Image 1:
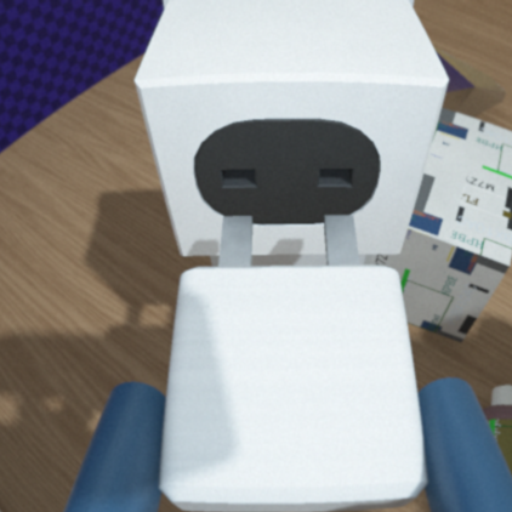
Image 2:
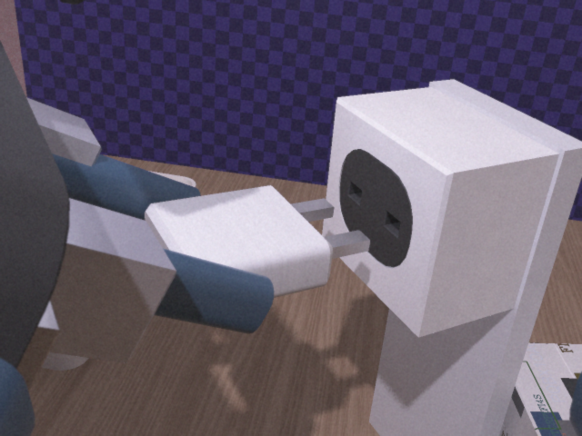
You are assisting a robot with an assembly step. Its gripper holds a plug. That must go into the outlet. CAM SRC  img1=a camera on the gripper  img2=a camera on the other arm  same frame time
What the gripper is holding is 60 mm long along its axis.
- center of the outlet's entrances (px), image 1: (287, 177)
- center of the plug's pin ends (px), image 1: (288, 220)
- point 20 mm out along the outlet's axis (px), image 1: (288, 247)
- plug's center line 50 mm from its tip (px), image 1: (292, 447)
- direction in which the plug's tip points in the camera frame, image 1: [-0.01, -0.83, 0.56]
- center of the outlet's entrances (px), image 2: (372, 207)
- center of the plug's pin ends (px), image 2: (346, 223)
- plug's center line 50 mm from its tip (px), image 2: (199, 251)
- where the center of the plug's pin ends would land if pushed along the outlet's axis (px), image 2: (371, 218)
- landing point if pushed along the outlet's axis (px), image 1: (287, 189)
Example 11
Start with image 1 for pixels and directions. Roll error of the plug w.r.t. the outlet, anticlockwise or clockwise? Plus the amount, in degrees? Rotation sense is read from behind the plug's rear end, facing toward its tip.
0°
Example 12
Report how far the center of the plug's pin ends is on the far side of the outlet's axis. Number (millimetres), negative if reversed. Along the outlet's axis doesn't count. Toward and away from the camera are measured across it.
4
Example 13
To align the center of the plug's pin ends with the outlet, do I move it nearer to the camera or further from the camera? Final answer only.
nearer
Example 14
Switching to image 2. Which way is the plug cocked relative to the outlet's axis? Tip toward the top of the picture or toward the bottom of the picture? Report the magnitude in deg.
down, 1°
